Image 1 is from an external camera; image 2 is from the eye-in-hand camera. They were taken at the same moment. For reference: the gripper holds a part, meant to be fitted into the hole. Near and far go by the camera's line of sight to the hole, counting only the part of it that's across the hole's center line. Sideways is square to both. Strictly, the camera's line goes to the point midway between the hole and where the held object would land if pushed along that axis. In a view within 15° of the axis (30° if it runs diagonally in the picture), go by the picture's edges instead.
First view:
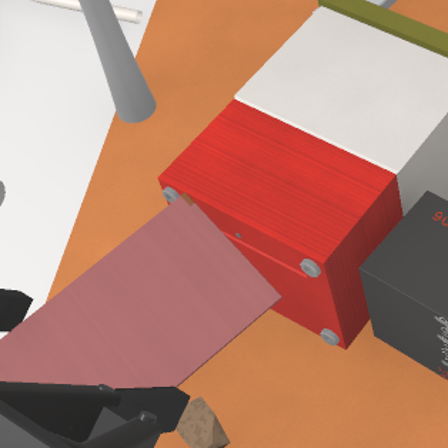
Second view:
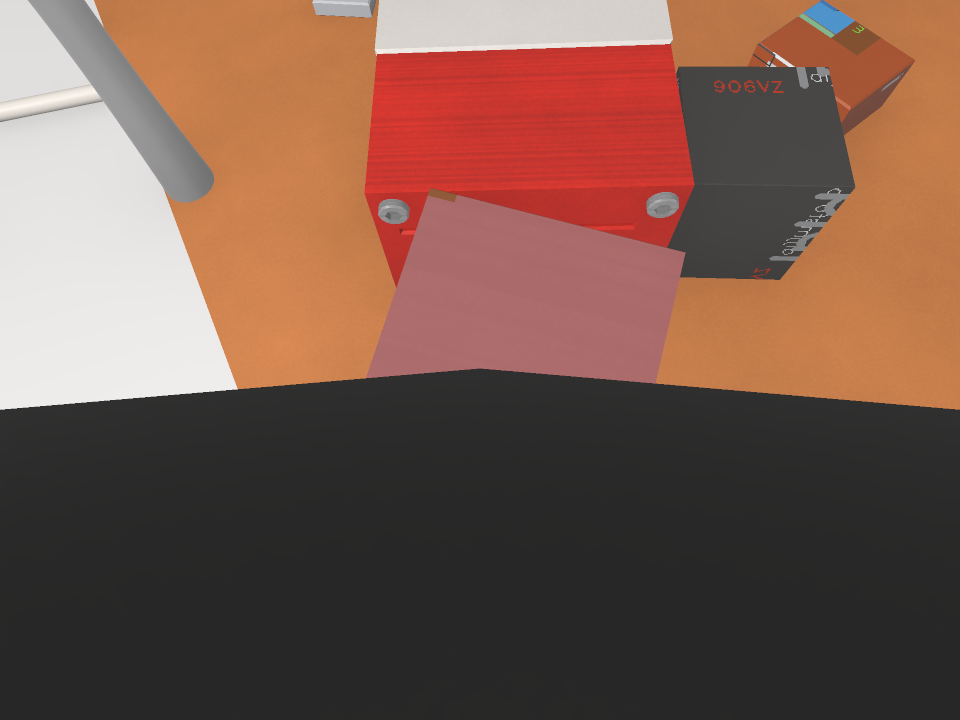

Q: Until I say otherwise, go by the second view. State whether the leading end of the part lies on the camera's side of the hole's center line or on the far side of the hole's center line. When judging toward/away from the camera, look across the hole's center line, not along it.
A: Camera's side
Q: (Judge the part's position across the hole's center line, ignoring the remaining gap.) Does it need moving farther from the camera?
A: Yes.
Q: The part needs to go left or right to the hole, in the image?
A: Left
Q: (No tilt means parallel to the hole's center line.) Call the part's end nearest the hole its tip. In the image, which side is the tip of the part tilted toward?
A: Right
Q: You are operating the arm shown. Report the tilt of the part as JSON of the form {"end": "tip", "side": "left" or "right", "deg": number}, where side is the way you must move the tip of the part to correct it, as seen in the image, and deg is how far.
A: {"end": "tip", "side": "left", "deg": 17}
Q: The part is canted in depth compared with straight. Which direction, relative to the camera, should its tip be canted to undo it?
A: Away from the camera
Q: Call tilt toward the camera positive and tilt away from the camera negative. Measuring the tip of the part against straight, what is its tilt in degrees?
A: +8°
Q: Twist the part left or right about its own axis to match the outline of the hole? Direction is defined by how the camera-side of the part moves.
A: Left
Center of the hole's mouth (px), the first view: [241, 241]
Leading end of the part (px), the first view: [232, 243]
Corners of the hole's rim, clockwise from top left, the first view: [182, 210], [302, 273], [303, 275], [183, 212]
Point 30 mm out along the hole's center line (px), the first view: [183, 307]
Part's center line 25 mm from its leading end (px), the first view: [170, 294]
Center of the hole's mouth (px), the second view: [516, 228]
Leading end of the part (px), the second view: [555, 220]
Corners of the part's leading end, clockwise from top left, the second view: [436, 188], [678, 250], [677, 252], [437, 191]
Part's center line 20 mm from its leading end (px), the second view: [530, 308]
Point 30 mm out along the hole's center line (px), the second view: [520, 345]
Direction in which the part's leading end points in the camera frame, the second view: [0.28, -0.94, 0.22]
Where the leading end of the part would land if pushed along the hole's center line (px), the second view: [553, 185]
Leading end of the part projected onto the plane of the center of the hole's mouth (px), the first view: [249, 223]
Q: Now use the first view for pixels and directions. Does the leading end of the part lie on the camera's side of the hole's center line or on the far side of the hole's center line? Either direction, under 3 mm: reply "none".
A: Camera's side
